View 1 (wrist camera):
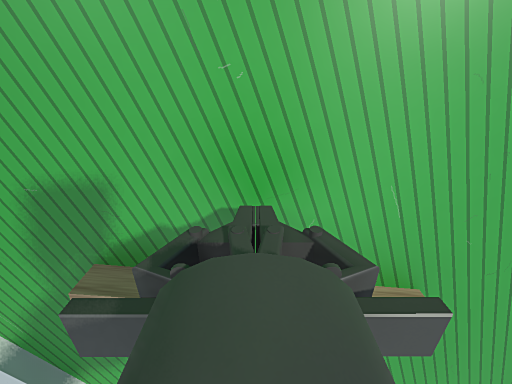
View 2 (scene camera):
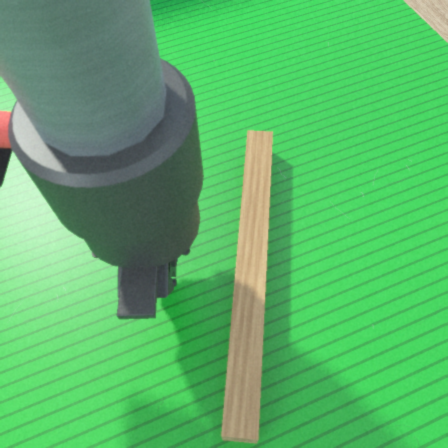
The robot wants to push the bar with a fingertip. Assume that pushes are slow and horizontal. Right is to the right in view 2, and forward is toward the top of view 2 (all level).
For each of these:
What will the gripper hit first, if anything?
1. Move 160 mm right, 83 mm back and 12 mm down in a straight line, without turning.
The bar
